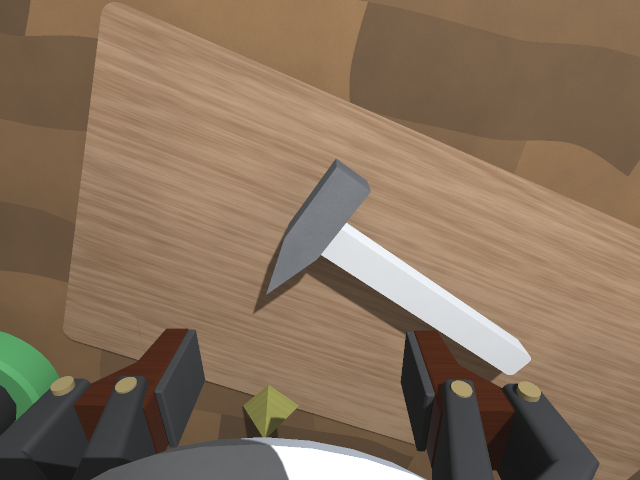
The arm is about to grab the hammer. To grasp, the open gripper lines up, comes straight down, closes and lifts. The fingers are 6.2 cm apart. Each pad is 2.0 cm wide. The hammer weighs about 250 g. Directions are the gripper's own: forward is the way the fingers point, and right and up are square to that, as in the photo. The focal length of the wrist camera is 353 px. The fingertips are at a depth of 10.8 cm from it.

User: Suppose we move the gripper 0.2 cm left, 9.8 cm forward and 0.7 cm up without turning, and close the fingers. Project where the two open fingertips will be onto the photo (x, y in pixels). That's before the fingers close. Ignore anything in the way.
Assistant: (254, 220) and (366, 220)

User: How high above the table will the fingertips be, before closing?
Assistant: 0.7 cm

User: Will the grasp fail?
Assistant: No

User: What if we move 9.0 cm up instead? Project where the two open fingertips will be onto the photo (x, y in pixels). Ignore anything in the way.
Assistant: (137, 14) and (441, 9)

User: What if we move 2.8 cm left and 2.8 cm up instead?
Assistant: (88, 276) and (310, 277)

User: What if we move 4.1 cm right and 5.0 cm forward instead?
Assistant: (333, 275) and (477, 276)

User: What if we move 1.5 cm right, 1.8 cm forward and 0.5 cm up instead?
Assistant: (257, 308) and (436, 309)
